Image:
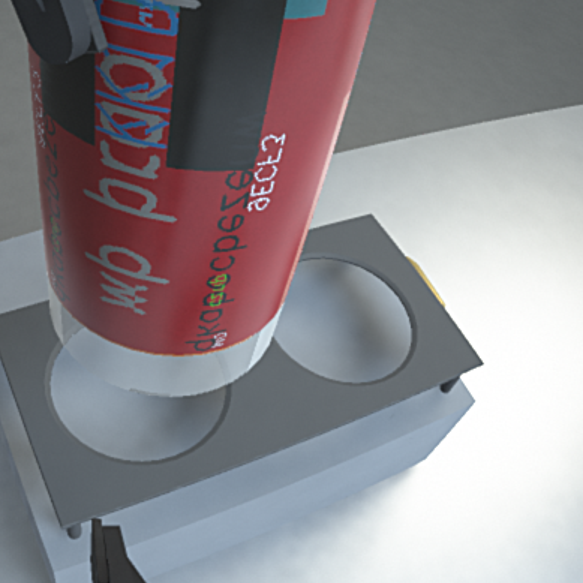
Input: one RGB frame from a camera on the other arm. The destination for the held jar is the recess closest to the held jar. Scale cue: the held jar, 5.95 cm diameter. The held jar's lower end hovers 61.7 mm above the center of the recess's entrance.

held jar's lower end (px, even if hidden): (163, 302)
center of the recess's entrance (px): (138, 379)
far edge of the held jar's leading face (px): (171, 228)
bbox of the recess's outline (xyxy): [50, 310, 226, 459]
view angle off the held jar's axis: 39 deg
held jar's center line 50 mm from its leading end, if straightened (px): (182, 152)
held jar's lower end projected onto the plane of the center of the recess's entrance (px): (148, 417)
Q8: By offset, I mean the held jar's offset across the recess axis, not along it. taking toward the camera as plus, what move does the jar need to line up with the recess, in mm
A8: -14 mm
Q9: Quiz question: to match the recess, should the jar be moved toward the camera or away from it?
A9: Away from it
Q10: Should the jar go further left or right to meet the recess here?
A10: left
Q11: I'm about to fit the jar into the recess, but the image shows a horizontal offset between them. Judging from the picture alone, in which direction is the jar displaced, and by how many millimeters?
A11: Right, 5 mm.
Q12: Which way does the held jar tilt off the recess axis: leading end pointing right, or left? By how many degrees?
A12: 0 deg
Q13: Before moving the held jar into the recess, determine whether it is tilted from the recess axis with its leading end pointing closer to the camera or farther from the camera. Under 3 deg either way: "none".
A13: none
